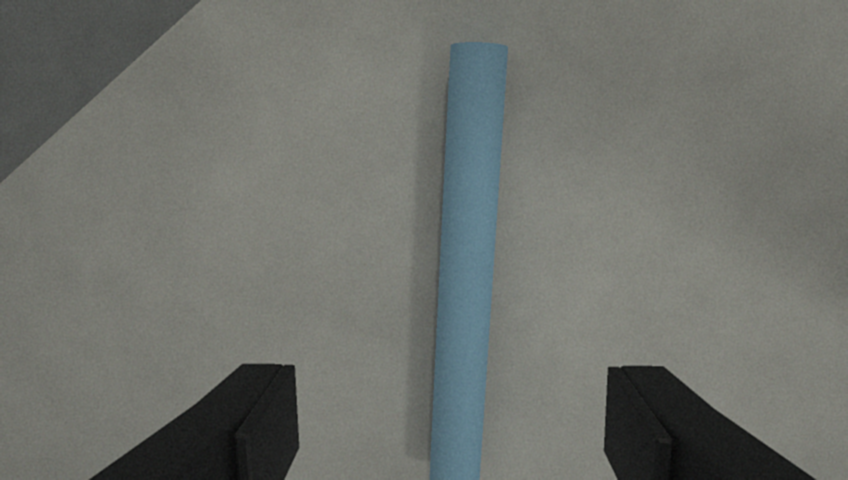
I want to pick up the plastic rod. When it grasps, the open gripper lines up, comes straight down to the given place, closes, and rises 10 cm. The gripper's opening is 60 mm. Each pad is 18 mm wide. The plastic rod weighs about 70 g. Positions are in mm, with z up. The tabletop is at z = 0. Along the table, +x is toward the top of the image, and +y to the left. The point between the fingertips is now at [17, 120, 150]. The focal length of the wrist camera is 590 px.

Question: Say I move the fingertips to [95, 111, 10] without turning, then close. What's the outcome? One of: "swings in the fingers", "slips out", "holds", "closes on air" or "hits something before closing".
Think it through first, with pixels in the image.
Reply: Open fingertips: [399, 69] and [548, 67]
Their height above the table: 10 mm
Way in: clear.
The fingers overlap it by 13 mm from their tips.
Width at the pads: 22 mm
Once gripped, the pads press on it head-on.
Weight: about 70 g
Center of mass: [466, 277], 88 mm horizontally from the middle of where it's gripped
The pads can hold that.
Answer: holds
